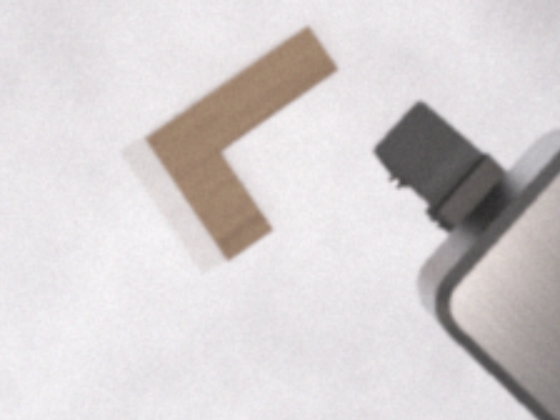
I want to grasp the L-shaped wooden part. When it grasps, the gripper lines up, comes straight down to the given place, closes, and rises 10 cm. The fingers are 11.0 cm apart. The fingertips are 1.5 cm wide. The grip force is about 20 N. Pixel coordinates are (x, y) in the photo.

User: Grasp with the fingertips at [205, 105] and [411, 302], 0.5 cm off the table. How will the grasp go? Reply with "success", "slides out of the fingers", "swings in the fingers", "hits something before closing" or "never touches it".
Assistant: hits something before closing
